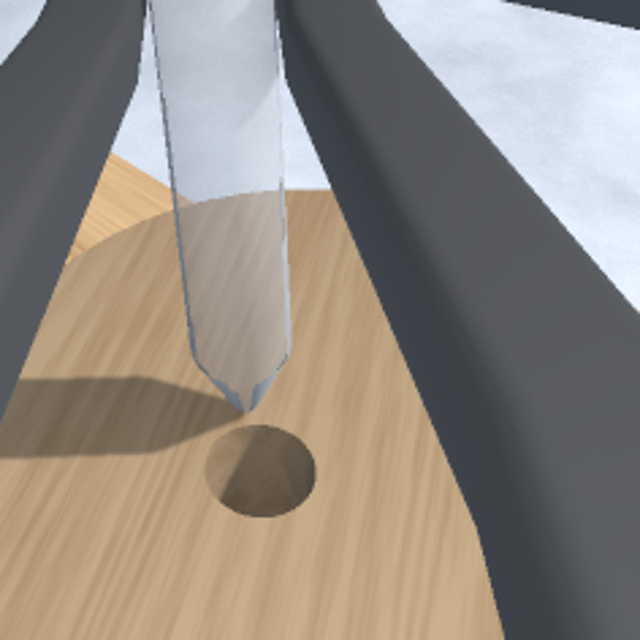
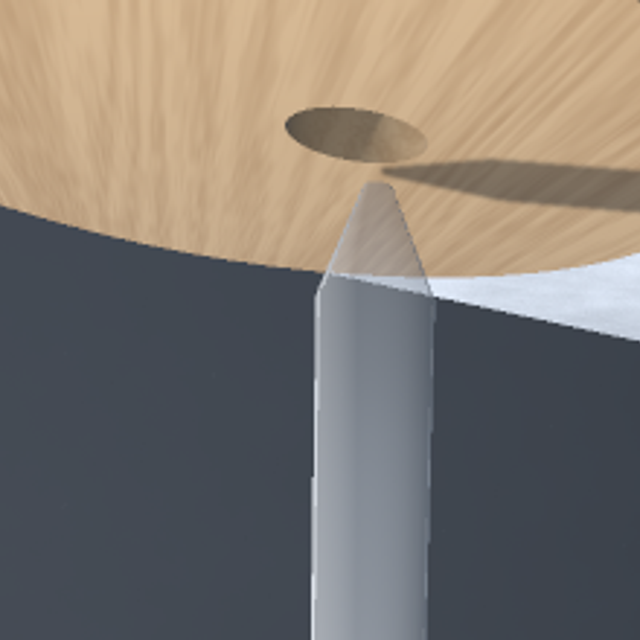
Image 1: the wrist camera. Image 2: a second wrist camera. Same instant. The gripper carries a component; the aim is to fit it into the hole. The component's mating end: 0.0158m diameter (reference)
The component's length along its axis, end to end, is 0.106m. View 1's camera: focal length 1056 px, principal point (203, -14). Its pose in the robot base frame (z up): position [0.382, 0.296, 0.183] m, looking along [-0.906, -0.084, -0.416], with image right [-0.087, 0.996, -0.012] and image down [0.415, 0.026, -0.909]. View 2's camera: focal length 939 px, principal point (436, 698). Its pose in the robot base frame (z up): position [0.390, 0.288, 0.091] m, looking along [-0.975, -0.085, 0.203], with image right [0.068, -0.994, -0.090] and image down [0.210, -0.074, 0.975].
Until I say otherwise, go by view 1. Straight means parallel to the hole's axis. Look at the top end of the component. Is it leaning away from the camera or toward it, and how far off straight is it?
Toward the camera, 7 degrees
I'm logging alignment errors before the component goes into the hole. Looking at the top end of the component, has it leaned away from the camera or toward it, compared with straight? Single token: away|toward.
toward
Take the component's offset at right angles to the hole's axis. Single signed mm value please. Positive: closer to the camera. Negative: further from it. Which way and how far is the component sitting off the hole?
-11.2
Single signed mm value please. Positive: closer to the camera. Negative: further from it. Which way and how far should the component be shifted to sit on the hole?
11.2
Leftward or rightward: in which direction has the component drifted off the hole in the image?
Leftward
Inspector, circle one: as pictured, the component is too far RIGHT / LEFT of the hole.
Left
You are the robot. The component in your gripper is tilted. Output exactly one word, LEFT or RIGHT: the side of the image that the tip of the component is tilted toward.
RIGHT
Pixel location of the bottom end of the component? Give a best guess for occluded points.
(245, 401)
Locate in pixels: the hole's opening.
(260, 469)
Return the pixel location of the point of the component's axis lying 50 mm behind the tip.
(225, 163)
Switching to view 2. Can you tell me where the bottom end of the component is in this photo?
(378, 188)
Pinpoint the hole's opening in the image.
(357, 137)
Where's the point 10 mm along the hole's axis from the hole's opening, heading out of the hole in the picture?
(351, 226)
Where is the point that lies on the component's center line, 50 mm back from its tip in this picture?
(370, 568)
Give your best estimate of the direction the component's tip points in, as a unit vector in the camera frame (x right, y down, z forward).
[0.03, -1.00, -0.09]
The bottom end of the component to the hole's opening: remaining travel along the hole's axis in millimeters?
2.1 mm
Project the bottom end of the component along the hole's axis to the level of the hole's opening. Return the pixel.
(379, 171)
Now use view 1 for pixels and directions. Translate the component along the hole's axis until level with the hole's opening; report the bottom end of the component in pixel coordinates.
(245, 411)
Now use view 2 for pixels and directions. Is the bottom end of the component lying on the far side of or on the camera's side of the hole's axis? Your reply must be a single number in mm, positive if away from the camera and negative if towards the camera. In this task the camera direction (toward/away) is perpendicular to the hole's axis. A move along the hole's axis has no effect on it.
11.0
